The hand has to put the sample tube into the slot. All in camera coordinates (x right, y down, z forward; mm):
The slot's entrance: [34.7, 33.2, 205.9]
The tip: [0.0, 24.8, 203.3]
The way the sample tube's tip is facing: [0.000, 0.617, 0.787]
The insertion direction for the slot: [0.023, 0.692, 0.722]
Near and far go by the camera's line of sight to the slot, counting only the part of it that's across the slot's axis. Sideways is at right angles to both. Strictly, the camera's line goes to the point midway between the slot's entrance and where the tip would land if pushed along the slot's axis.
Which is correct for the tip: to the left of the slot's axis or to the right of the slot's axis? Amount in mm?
34.8 mm left

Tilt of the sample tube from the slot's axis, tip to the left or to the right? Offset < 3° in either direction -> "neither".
neither

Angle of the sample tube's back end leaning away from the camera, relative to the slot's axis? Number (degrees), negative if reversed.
-5.6

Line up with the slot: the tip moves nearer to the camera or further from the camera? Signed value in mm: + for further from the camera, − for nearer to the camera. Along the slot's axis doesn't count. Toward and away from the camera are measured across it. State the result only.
-0.5
